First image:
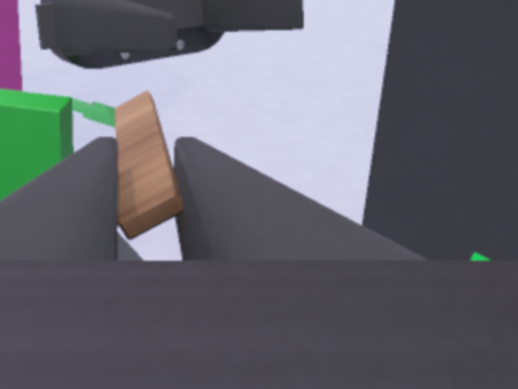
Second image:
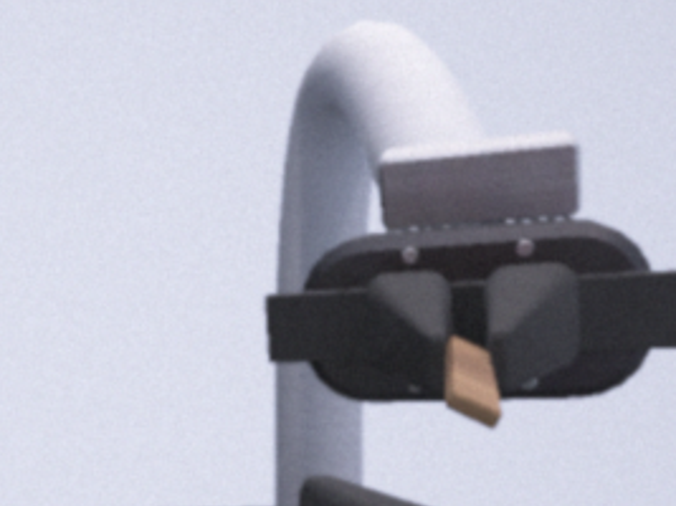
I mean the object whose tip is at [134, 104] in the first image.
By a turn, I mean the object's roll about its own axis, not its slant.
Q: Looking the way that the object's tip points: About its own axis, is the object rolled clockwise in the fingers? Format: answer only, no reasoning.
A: no
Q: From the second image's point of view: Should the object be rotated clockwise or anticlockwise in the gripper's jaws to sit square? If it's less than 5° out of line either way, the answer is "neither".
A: anticlockwise
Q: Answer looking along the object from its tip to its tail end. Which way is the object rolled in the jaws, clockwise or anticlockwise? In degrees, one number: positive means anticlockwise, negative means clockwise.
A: -29
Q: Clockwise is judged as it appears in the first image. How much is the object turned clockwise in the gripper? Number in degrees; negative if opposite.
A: -29
